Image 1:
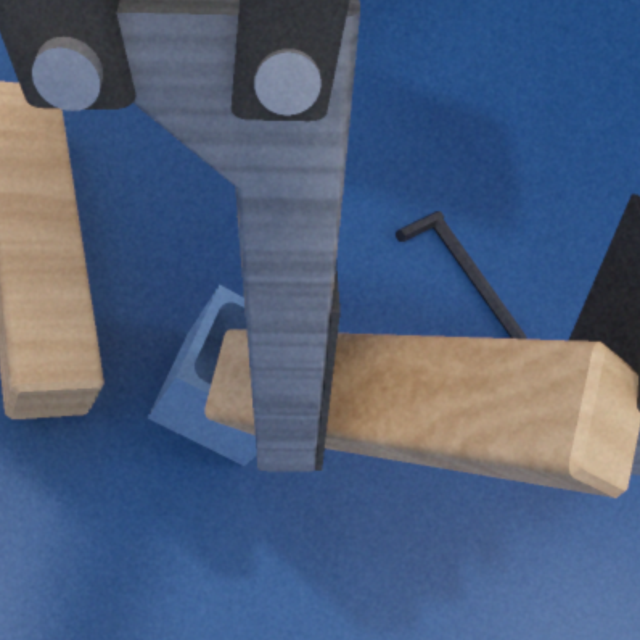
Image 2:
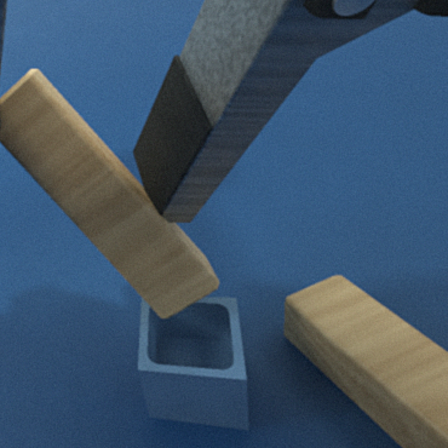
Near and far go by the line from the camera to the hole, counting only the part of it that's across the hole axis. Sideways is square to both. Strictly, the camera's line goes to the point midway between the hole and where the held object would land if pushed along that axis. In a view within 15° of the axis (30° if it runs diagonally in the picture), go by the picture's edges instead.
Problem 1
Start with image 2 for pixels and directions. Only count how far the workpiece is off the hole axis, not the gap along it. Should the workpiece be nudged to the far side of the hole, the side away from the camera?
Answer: No
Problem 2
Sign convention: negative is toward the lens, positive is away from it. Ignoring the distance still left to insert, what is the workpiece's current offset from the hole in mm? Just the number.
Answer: 7.9
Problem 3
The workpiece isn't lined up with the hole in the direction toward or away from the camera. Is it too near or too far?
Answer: Too far
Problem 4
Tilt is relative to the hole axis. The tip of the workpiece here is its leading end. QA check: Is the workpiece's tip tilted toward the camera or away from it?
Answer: The tip is tilted 15° toward the camera.
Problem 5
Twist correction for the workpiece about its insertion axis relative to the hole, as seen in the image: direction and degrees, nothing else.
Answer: clockwise 17°
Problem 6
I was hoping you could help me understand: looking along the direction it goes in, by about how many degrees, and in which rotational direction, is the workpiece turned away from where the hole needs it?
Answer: 17° counterclockwise
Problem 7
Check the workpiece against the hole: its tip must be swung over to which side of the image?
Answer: Left
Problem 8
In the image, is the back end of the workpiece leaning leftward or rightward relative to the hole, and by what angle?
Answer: Leftward, 30°
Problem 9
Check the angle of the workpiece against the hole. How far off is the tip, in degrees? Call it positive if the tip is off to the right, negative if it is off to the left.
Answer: +30°
